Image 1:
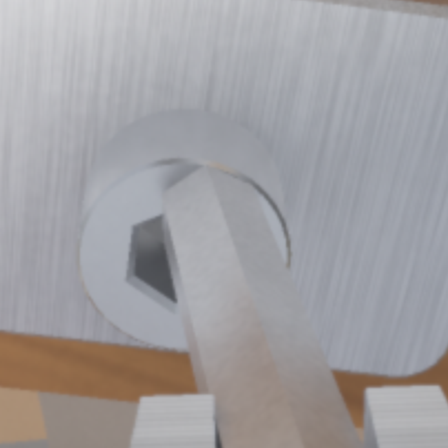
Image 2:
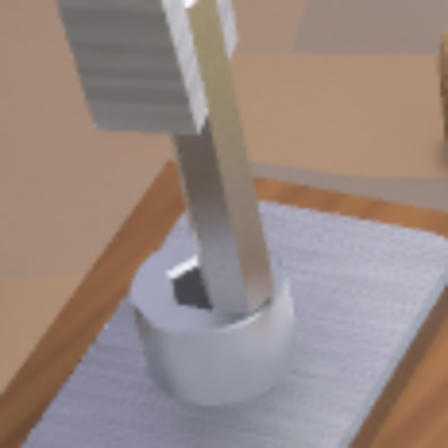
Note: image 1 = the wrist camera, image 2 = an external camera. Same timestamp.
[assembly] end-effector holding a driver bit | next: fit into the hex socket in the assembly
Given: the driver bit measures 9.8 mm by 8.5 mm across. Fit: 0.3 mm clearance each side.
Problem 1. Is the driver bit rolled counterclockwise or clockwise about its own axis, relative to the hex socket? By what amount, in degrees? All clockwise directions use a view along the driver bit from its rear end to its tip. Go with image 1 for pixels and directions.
counterclockwise, 11°
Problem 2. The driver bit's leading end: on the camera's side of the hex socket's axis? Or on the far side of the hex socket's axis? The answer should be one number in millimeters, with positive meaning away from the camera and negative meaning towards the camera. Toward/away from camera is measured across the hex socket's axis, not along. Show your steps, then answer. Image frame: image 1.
Image 1: tip at [207, 211], hex socket at [183, 260]
Image 2: tip at [240, 292], hex socket at [206, 281]
Let g be the gap along the axis, d the offset away from image 1's camera, and s the offset to the right in image 1
s ≈ 2.4 mm
In image 1 it looks -4.5 mm out along the axis: 0.47 g + 0.88 d - 0.02 s = -4.5
In image 2 it looks -2.2 mm out along the axis: 0.78 g + 0.26 d - 0.57 s = -2.2
Solving: g = 0.8 mm, d = -5.5 mm
=> -5.5
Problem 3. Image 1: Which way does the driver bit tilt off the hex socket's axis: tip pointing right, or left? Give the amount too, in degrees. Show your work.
Tip at [207, 211]
30 mm back along its center line: [258, 371]
If it were straight, that would be at [213, 391]
The difference has a component of 44.3 px right
At about 13.76 px/mm, that's 44.3 / 13.76 = 3.2 mm
Its rear end leans asin(3.2 / 30) = 6° that way, so its tip points left
=> left, 6°
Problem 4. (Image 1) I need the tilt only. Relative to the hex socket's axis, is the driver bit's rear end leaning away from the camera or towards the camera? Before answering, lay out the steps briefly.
If it were straight, the driver bit would be seen about 26° from end-on
It's seen about 24° from end-on
Its rear end leans 26 - 24 = 2° towards the camera, so its tip points away from the camera
=> towards
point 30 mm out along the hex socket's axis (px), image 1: [183, 446]
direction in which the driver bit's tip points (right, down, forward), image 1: [-0.08, -0.50, 0.86]
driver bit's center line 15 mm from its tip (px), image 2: [223, 212]
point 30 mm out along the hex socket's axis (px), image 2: [165, 100]
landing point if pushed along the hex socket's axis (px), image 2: [241, 296]
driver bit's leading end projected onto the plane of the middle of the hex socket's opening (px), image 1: [207, 208]
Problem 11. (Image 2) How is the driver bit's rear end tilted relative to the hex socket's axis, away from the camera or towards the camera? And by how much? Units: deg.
towards, 7°
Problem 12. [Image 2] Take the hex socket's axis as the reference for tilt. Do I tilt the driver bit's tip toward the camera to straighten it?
Yes.
